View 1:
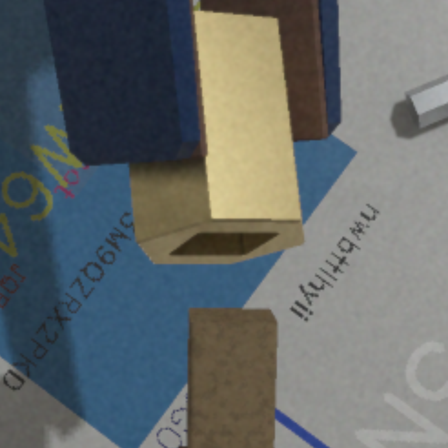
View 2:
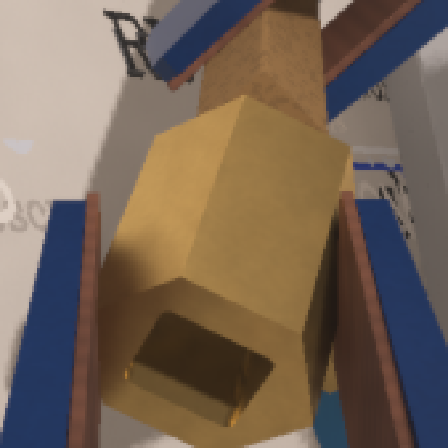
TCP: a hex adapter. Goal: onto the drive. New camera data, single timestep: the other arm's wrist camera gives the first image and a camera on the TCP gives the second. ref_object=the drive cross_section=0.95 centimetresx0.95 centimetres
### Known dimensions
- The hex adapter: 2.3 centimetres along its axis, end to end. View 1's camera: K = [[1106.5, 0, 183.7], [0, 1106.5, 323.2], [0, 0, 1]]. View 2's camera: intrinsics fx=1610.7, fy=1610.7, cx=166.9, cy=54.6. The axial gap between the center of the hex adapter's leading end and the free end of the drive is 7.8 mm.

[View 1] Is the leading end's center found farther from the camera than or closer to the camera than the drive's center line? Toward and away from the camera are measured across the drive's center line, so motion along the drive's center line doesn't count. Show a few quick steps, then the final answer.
View 1: leading end at (223, 244), drive at (231, 315)
View 2: leading end at (258, 182), drive at (261, 136)
Let g be the gap along the axis, d the offset away from view 1's camera, and s the offset to the right in view 1
s ≈ -1.1 mm
In view 1 it looks 7.9 mm out along the axis: 0.98 g + 0.18 d = 7.9
In view 2 it looks -0.1 mm across the axis (right is positive): -0.75 d - 0.66 s = -0.1
Solving: g = 7.9 mm, d = 1.1 mm
Answer: farther
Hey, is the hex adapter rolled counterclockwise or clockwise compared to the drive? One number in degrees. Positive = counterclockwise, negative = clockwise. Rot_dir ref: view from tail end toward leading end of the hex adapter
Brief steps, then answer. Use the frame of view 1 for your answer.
Across its leading end, its midline runs from (141, 243) to (300, 244)
Matched to the drive, that would run from (136, 252) to (309, 236)
So it's rolled about 21° counterclockwise
Answer: +21
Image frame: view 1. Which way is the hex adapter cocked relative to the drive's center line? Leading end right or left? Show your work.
Leading end at (223, 244)
20 mm back along its center line: (205, 75)
If it were straight, that would be at (226, 60)
The difference has a component of 22.1 px left
At about 8.97 px/mm, that's 22.1 / 8.97 = 2.5 mm
Its tail end leans asin(2.5 / 20) = 7° that way, so its leading end points right
Answer: right
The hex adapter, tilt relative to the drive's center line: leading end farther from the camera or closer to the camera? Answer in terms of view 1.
closer
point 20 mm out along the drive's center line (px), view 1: (235, 133)
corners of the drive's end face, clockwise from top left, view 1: (188, 307), (270, 308), (278, 323), (190, 322)
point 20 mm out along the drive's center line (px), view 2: (257, 221)
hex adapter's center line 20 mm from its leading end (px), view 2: (207, 341)
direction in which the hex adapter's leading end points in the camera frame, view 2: [0.25, -0.59, 0.77]
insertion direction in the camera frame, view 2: [0.07, -0.31, 0.95]
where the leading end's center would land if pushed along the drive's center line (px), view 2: (259, 151)
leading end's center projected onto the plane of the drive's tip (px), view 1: (221, 313)
